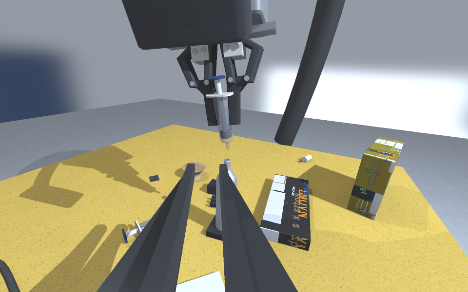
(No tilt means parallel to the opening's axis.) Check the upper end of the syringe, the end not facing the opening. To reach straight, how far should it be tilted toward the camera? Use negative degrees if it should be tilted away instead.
-5°
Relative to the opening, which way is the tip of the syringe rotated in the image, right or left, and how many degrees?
Right, 10 degrees
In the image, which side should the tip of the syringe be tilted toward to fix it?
Left
